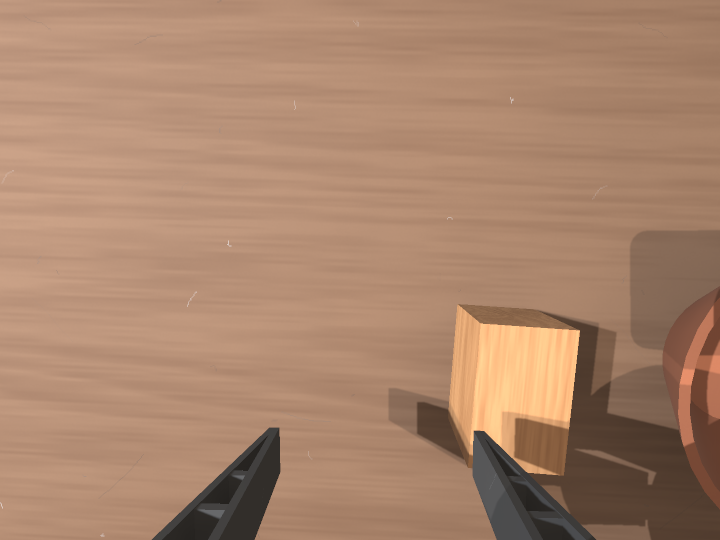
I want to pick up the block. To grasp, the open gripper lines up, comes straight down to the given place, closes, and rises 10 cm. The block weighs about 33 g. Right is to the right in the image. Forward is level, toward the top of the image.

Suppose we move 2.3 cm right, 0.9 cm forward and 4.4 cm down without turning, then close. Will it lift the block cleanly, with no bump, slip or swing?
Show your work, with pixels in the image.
Open fingertips: (366, 367) and (508, 368)
Their height above the table: 1.5 cm
Way in: a finger hits the block at (538, 410).
Answer: No.

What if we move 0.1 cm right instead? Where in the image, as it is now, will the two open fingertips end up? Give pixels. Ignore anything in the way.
(284, 450) and (478, 454)

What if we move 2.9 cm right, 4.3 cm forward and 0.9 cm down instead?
(384, 291) and (573, 292)
